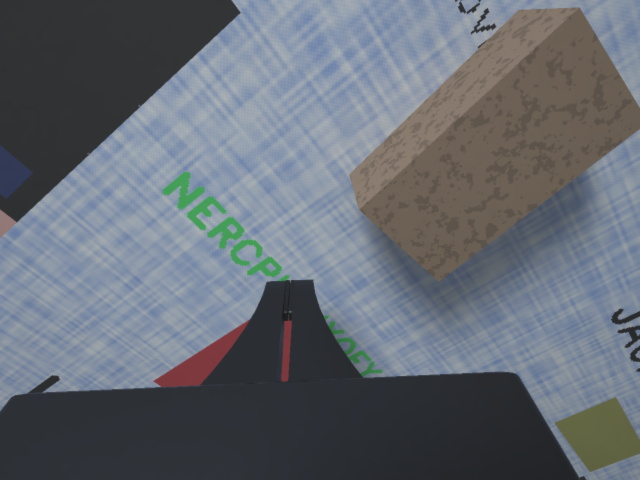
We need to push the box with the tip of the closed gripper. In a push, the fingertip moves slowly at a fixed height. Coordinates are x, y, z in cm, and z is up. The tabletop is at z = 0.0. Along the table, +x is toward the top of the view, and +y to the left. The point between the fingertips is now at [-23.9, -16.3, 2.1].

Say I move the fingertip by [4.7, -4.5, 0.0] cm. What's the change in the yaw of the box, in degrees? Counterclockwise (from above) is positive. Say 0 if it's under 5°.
-11

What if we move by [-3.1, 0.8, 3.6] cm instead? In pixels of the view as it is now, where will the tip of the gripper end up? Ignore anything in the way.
[264, 425]
